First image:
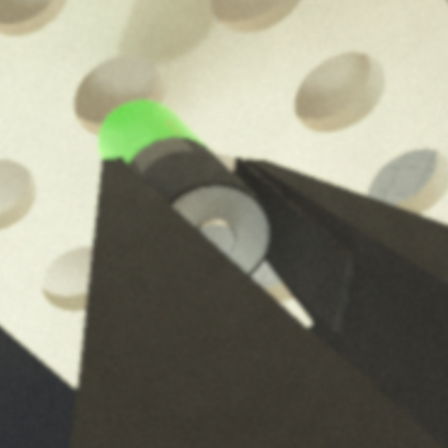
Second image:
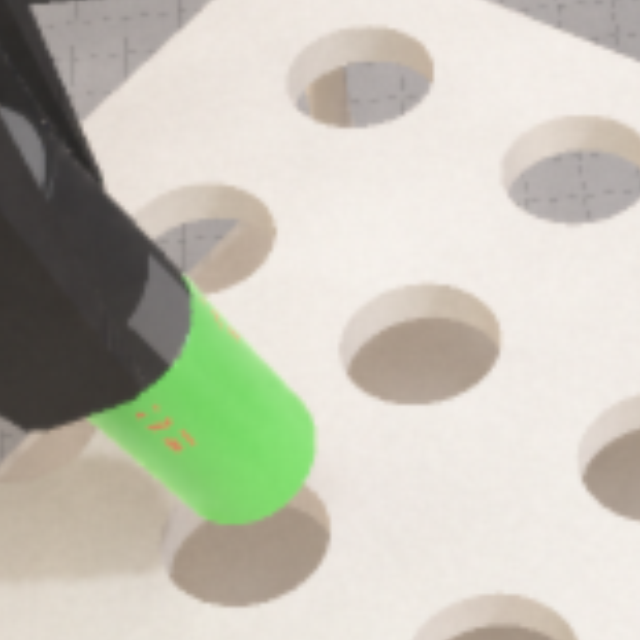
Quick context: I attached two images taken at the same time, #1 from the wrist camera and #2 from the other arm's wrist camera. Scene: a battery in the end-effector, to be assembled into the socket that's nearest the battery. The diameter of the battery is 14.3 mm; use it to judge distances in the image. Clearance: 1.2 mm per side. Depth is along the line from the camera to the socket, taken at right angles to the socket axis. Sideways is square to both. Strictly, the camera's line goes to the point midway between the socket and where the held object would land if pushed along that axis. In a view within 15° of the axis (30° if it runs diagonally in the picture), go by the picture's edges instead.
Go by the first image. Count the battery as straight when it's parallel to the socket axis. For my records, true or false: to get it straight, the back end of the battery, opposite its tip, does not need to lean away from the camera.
False
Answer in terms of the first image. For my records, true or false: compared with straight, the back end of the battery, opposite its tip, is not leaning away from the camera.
True
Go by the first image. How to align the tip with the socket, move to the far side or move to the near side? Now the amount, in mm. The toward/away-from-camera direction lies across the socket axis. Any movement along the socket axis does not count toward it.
1.7 mm to the near side
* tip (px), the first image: (140, 140)
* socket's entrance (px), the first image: (119, 97)
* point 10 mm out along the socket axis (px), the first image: (139, 124)
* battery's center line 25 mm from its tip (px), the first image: (171, 181)
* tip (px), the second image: (246, 453)
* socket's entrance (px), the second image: (245, 537)
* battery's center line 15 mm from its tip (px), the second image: (174, 385)
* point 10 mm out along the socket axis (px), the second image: (226, 470)
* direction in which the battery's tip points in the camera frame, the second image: [0.28, 0.29, 0.91]
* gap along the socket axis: 11.8 mm
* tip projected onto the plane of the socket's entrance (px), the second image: (267, 532)
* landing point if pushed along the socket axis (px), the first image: (117, 107)
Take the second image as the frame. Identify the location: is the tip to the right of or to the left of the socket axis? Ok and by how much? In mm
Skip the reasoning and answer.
2.1 mm right
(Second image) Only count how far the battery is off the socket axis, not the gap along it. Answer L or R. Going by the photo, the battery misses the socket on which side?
R
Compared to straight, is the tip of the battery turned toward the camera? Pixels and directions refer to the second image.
No
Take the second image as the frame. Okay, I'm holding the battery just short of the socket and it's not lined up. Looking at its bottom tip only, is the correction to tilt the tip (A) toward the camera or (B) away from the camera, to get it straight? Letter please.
A
